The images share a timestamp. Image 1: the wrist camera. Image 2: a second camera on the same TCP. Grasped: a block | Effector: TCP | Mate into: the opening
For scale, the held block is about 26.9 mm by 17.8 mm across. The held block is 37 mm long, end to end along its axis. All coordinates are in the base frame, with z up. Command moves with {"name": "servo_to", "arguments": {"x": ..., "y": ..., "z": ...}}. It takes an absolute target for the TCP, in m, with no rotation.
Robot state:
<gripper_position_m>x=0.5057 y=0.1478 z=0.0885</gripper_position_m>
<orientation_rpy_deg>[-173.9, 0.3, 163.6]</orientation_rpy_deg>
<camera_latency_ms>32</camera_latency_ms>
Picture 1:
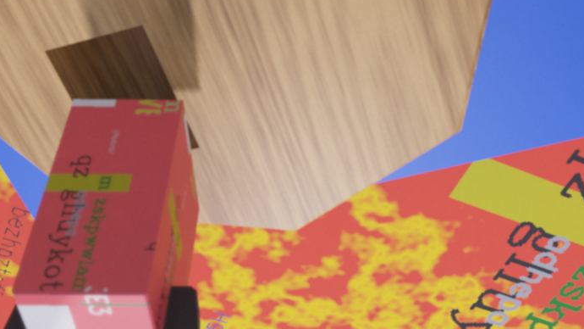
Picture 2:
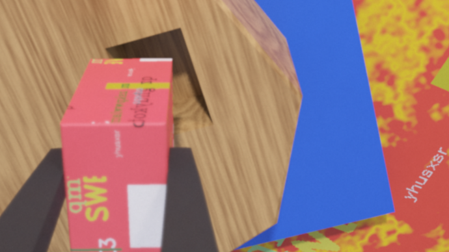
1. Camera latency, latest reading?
32 ms

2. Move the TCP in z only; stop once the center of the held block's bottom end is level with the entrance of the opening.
{"name": "servo_to", "arguments": {"x": 0.5057, "y": 0.1478, "z": 0.0734}}
